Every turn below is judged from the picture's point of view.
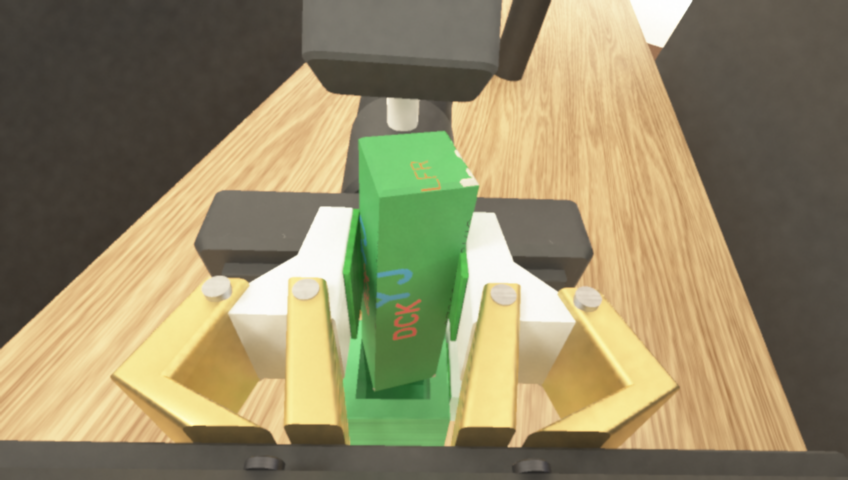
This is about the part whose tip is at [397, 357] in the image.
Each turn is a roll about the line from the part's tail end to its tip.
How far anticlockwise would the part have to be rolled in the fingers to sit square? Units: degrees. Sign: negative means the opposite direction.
-17
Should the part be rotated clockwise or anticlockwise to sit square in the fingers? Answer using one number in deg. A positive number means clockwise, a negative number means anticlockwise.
17
